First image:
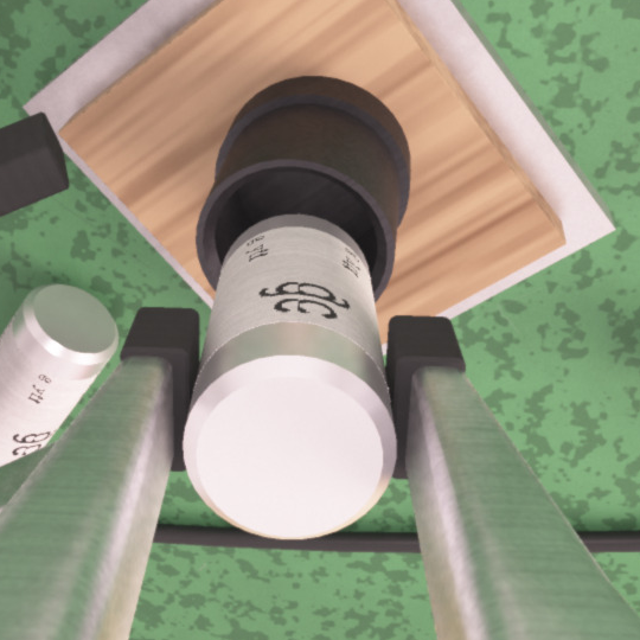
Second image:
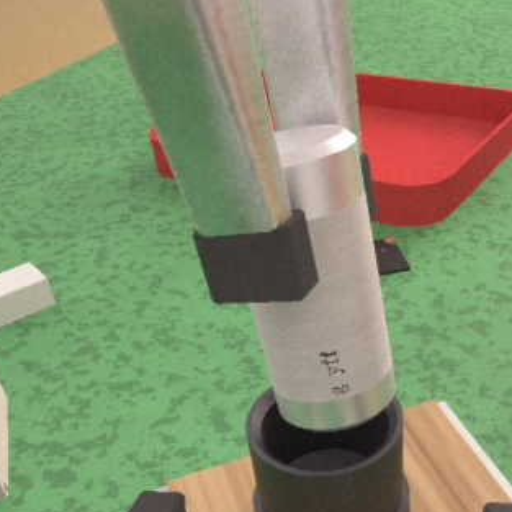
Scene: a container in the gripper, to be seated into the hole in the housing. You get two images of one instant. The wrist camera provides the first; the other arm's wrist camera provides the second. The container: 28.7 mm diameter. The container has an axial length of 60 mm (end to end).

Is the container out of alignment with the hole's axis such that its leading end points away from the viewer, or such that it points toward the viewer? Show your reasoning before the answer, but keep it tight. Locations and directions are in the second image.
If it were straight, the container would be seen about 49° from end-on
It's seen about 60° from end-on
Its back end leans 60 - 49 = 11° away from the viewer, so its leading end points toward the viewer
Answer: Toward

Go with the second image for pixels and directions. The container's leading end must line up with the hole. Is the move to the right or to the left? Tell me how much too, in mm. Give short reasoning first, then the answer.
Leading end at (338, 402), hole at (324, 418)
Gap along the axis ≈ 5.2 mm
Pushed straight in, it lands at (339, 418)
Its miss has a component of 15.4 px to the right
Scale that way ≈ 4.03 px/mm
Offset = 15.4 / 4.03 = 3.8 mm
Answer: 3.8 mm left

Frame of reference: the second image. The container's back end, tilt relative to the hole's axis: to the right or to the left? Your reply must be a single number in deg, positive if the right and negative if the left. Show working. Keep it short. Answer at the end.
Leading end at (338, 402)
50 mm back along its center line: (293, 195)
If it were straight, that would be at (324, 206)
The difference has a component of 29.8 px to the left
At about 5.04 px/mm, that's 29.8 / 5.04 = 5.9 mm
Its back end leans asin(5.9 / 50) = 7° that way, so its leading end points to the right
Answer: -7
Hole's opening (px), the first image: (293, 250)
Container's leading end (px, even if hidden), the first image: (295, 281)
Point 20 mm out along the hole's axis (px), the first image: (278, 308)
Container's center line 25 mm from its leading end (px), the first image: (293, 339)
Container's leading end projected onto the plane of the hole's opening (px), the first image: (298, 266)

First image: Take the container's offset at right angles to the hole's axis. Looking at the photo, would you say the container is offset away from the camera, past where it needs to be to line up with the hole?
Yes

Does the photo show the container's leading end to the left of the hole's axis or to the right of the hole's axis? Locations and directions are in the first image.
Right

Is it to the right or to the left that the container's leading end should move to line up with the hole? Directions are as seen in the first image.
Left

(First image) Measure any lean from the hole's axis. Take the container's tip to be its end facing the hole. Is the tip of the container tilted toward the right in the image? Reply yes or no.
no
